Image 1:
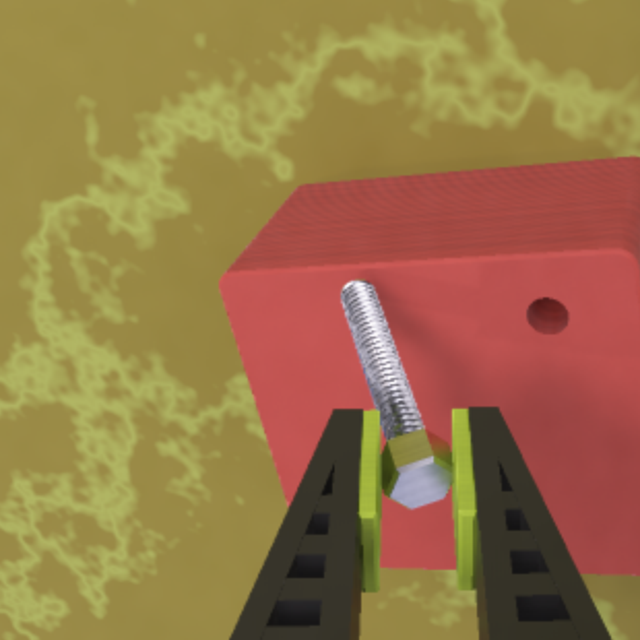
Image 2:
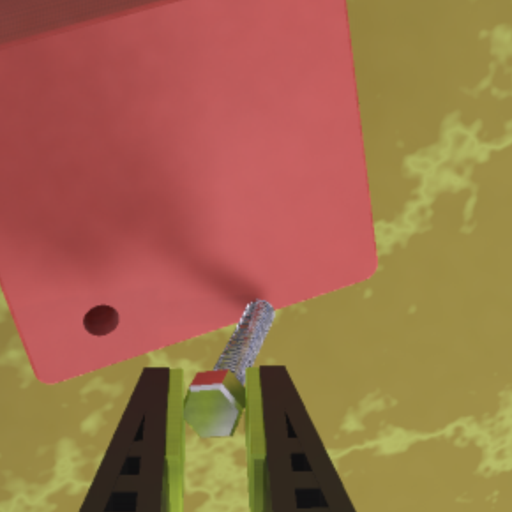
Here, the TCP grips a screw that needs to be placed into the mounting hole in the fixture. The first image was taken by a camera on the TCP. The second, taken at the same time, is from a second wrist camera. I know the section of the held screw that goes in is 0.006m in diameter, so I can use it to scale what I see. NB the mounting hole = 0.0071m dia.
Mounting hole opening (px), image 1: [547, 316]
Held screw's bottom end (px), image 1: [357, 292]
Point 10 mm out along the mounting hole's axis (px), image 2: [110, 348]
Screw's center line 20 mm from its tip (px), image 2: [240, 353]
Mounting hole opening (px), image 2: [101, 320]
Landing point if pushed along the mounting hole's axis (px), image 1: [362, 283]
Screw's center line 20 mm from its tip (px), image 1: [384, 374]

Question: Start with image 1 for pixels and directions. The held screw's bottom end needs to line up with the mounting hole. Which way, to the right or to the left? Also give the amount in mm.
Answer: 30.5 mm right

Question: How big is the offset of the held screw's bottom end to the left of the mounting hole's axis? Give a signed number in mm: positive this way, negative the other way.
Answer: 30.5
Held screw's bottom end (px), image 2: [260, 312]
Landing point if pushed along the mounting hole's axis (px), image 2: [256, 304]
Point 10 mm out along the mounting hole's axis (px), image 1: [538, 349]

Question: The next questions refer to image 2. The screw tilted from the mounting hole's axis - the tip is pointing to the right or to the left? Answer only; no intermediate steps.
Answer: Right

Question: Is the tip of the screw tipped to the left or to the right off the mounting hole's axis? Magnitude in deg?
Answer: 24° right

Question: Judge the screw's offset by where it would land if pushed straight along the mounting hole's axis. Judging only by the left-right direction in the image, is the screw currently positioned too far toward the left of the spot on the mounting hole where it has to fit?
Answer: No

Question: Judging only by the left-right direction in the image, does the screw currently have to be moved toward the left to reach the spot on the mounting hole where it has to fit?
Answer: Yes
